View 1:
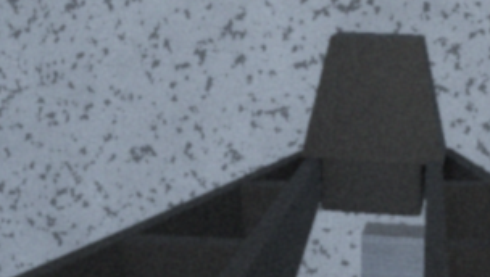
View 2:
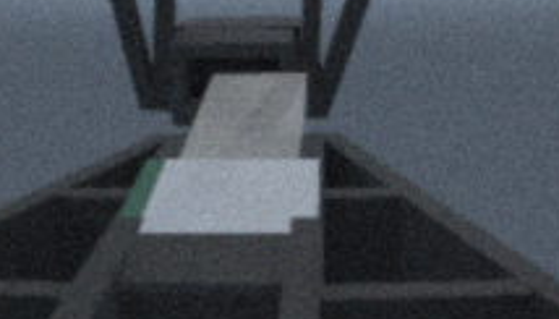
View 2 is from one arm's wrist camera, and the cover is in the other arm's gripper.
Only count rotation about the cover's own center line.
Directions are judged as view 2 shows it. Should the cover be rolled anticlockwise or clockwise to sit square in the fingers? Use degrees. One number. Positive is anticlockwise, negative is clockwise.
-4
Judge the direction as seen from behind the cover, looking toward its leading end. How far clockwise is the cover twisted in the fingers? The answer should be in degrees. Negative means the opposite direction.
4
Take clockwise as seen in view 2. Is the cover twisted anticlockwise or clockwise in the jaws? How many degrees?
4° anticlockwise
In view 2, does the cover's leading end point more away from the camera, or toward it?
Toward
